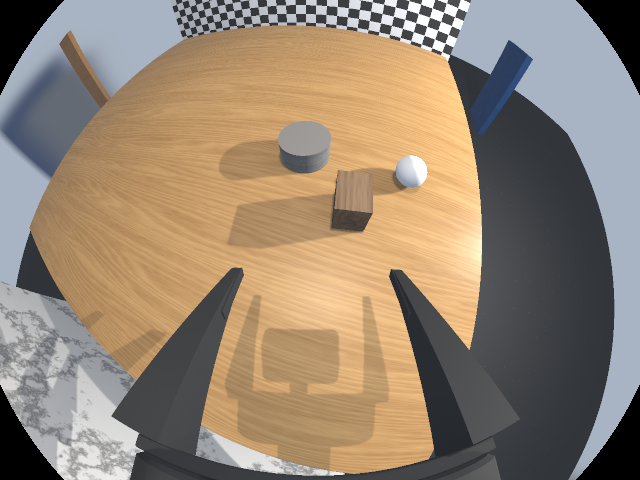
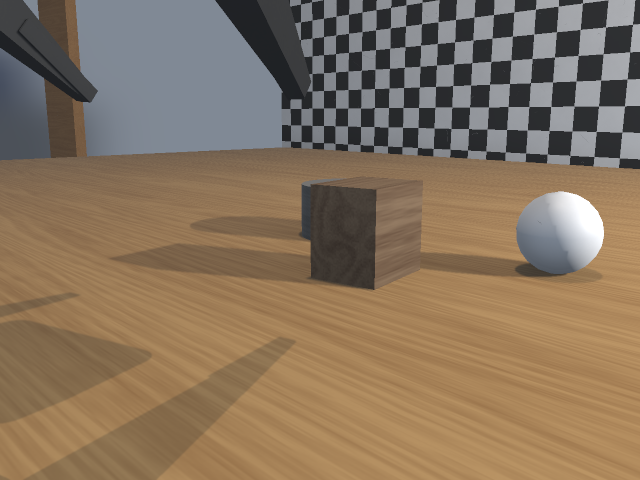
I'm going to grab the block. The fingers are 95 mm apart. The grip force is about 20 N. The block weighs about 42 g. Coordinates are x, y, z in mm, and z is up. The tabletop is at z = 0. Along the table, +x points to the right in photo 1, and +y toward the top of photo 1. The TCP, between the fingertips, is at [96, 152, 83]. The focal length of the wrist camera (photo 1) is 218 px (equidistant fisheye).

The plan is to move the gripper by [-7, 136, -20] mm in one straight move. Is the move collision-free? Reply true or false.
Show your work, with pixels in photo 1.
Path of the gripper's tip: [316, 273] to [310, 139]
Height above the table: 83 mm to 63 mm
Nothing is in the way.
Answer: true

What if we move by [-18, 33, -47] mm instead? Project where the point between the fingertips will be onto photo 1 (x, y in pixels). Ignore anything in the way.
[295, 246]

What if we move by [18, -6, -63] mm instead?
[335, 293]

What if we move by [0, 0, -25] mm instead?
[316, 279]

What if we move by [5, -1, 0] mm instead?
[324, 275]
